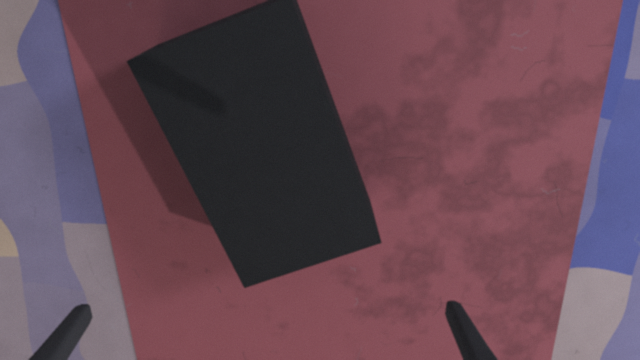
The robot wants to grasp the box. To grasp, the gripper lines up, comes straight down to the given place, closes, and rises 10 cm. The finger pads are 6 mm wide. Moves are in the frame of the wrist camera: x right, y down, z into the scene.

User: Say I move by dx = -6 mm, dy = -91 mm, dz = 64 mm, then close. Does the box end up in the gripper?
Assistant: No.

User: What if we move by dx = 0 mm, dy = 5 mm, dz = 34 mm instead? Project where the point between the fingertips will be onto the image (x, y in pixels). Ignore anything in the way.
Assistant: (280, 298)

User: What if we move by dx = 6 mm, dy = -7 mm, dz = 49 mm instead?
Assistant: (299, 256)
